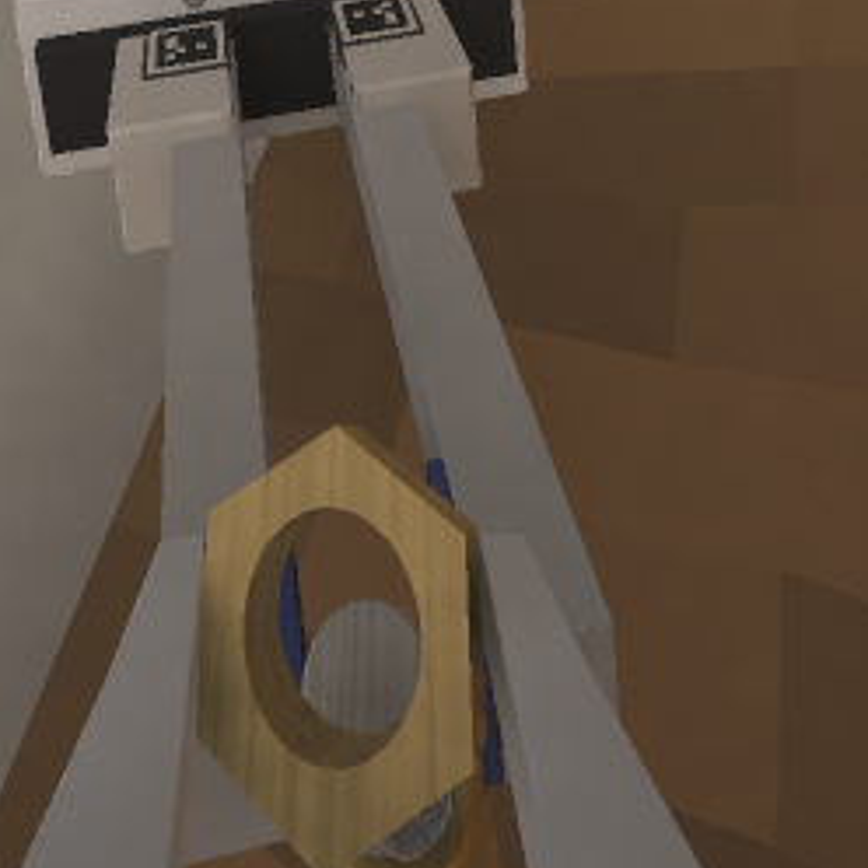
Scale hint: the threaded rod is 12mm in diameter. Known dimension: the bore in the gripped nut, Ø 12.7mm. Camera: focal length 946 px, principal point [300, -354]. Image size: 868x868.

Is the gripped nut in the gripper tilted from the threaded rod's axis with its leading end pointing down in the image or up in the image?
Up
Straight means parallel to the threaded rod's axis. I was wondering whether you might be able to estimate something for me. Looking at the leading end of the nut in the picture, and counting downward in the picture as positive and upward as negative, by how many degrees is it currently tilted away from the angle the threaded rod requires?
-20°
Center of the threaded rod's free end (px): [370, 692]
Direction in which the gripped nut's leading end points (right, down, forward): [0.23, 0.62, 0.75]
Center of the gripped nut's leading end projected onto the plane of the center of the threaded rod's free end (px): [375, 664]
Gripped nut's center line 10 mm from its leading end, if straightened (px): [341, 560]
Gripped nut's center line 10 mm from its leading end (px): [331, 629]
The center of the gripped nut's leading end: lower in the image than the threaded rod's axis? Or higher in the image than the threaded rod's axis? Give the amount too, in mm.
Higher, 2 mm
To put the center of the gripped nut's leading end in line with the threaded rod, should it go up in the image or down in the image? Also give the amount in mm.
Down, 2 mm
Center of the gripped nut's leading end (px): [357, 610]
